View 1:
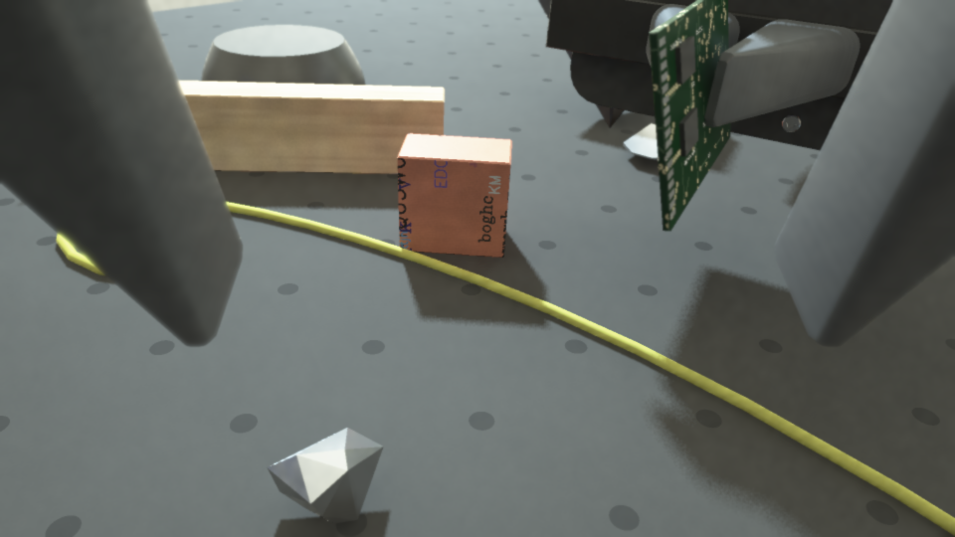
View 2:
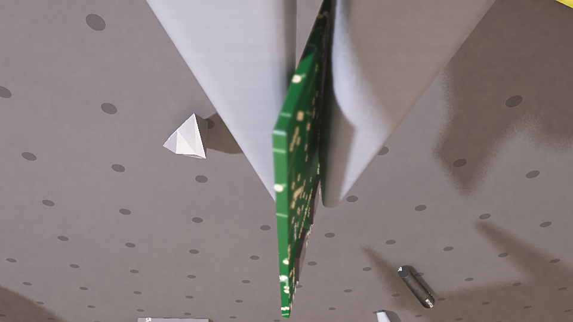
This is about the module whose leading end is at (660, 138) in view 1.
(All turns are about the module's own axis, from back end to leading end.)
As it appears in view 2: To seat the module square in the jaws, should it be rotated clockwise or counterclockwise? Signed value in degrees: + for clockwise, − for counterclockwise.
-14
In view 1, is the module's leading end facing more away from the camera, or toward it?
Toward
